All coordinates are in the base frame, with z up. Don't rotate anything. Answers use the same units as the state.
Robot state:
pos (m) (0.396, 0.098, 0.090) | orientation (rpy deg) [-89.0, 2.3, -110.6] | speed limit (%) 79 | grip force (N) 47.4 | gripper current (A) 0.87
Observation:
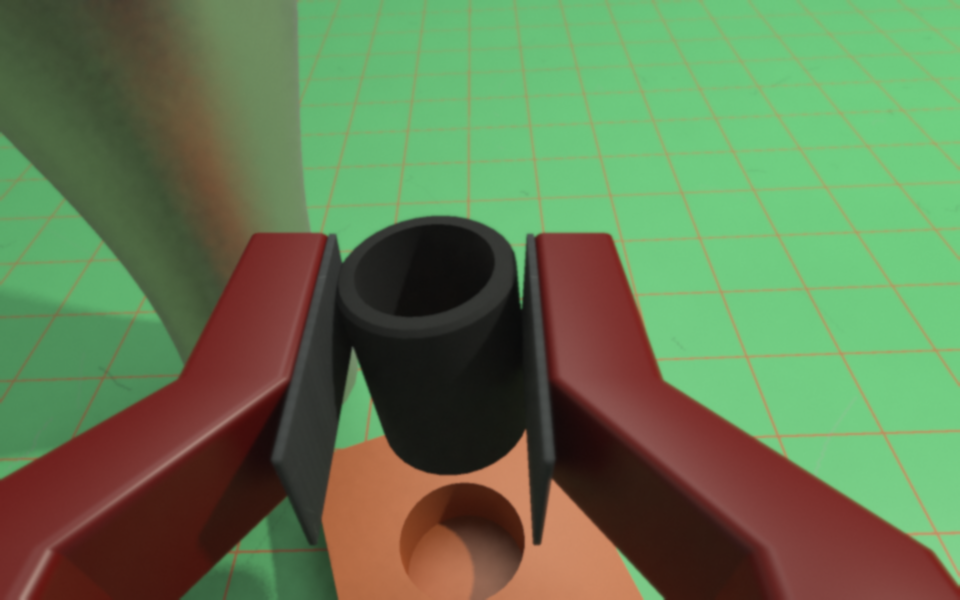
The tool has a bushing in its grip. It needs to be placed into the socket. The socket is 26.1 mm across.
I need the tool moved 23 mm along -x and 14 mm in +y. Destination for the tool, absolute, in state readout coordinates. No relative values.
(0.373, 0.112, 0.090)
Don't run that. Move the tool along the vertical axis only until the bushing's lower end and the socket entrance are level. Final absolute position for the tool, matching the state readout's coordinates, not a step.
(0.396, 0.098, 0.041)
